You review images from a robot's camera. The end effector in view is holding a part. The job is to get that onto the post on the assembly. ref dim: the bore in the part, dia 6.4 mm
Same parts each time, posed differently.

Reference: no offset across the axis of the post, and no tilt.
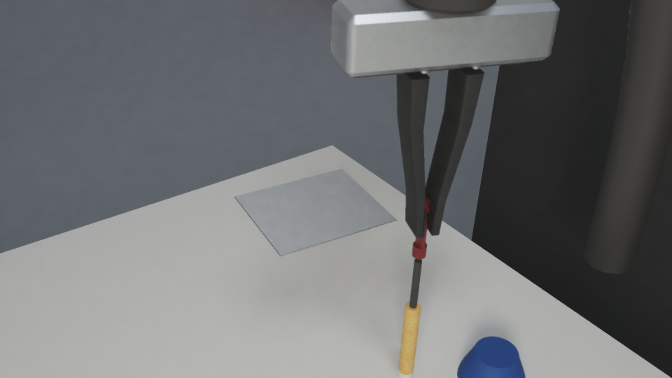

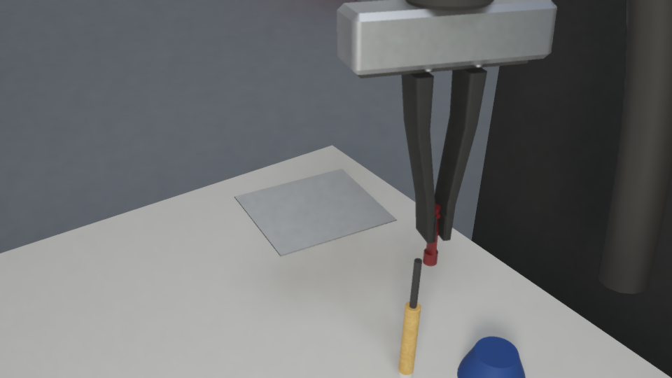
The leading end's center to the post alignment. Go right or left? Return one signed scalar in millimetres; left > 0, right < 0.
8.7

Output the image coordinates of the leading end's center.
x=429, y=262

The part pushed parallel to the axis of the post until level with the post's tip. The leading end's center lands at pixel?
x=429, y=262

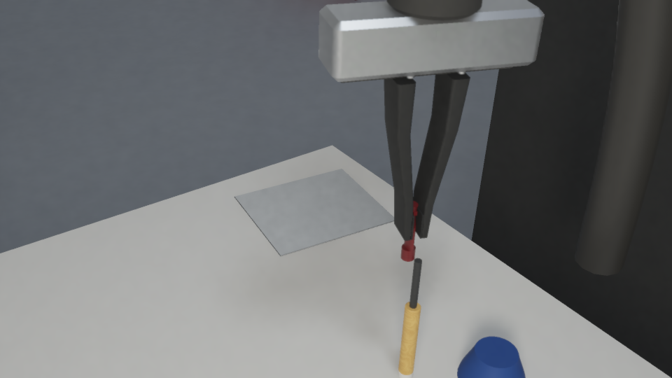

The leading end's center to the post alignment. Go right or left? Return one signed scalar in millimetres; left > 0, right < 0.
-8.1

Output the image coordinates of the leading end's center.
x=407, y=257

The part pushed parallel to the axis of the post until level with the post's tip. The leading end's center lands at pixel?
x=407, y=257

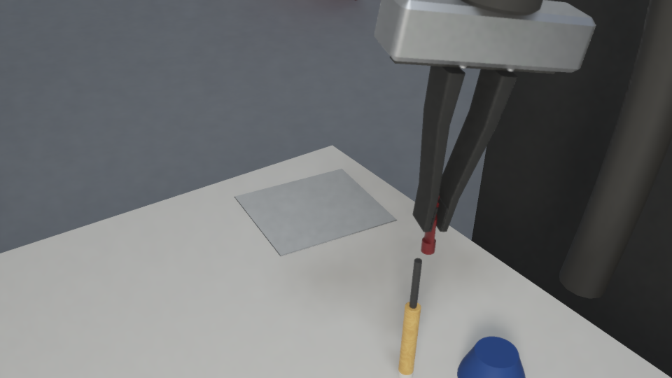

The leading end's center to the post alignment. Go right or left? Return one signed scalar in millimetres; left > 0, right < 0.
6.2

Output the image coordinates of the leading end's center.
x=427, y=251

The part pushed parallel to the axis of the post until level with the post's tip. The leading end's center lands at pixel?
x=427, y=253

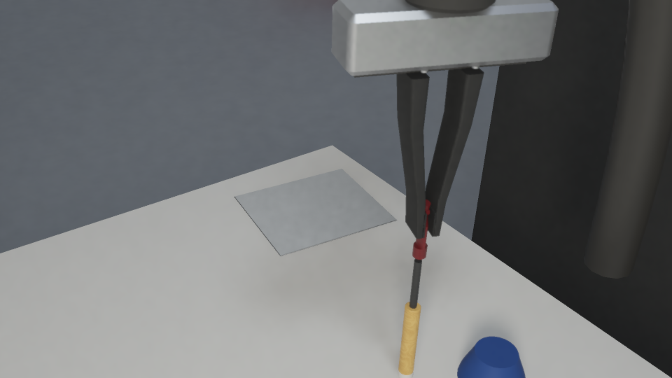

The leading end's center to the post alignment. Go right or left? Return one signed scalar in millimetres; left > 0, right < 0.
0.3

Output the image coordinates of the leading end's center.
x=419, y=255

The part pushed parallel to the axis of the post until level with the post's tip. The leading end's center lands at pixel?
x=418, y=259

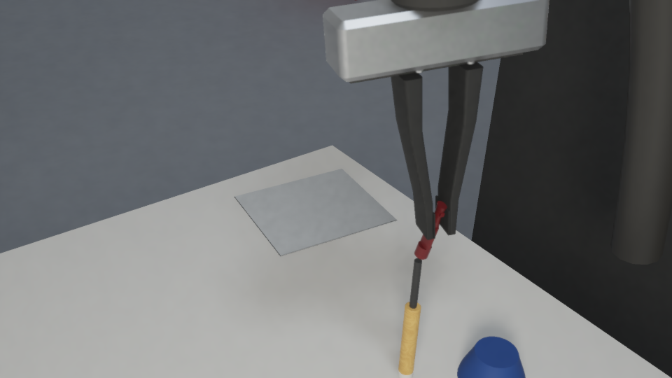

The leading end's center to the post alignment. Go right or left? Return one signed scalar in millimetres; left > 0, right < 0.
1.5

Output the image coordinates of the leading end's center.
x=420, y=254

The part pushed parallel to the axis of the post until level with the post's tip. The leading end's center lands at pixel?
x=420, y=260

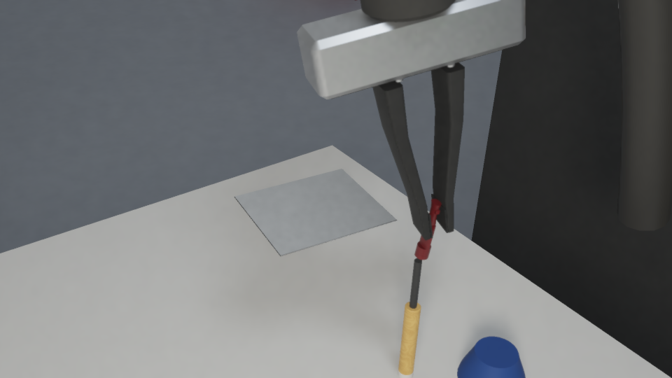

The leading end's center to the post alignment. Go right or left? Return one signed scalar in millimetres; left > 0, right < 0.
1.9

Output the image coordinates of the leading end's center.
x=421, y=255

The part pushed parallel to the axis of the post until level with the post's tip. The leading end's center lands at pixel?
x=420, y=261

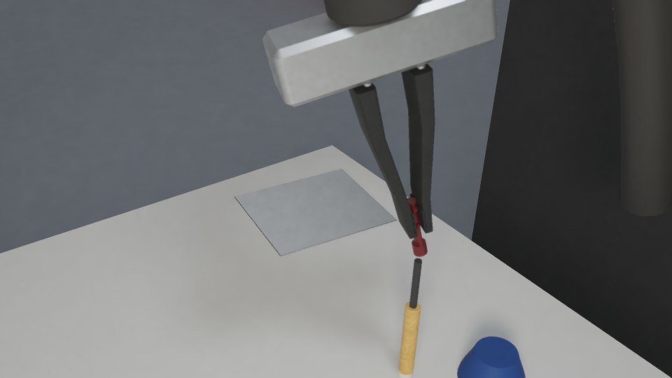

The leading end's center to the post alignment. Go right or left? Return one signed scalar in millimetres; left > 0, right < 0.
1.0

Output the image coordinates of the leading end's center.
x=420, y=252

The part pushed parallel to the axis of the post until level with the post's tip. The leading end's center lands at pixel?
x=419, y=262
